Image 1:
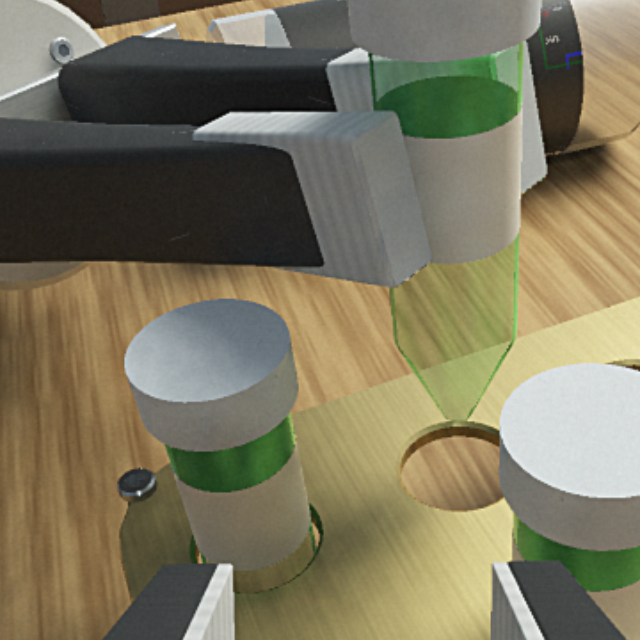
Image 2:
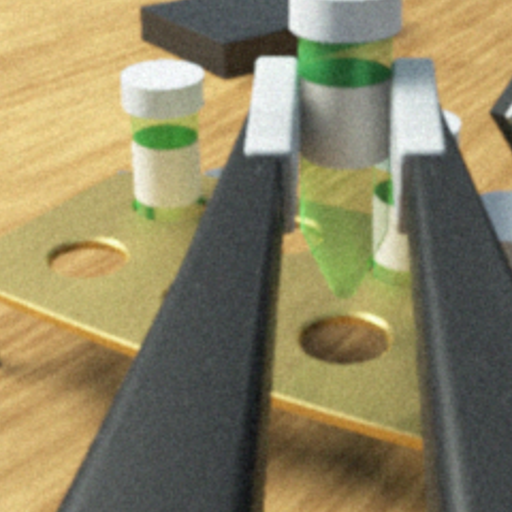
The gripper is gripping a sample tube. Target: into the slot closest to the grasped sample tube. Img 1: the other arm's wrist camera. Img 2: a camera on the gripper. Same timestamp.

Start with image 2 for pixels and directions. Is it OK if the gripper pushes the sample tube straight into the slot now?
Yes. It's lined up and straight, so push it straight in.
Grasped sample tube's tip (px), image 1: (457, 412)
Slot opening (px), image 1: (458, 463)
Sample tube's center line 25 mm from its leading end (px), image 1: (452, 273)
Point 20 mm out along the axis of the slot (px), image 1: (456, 366)
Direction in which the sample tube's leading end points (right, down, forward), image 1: [0.09, 0.75, 0.65]
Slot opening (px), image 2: (344, 337)
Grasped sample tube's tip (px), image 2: (344, 293)
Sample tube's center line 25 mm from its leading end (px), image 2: (345, 184)
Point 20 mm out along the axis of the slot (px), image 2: (344, 255)
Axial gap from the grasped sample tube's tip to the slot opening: 11 mm
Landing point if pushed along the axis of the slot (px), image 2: (344, 337)
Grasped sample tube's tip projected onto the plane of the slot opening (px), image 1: (458, 463)
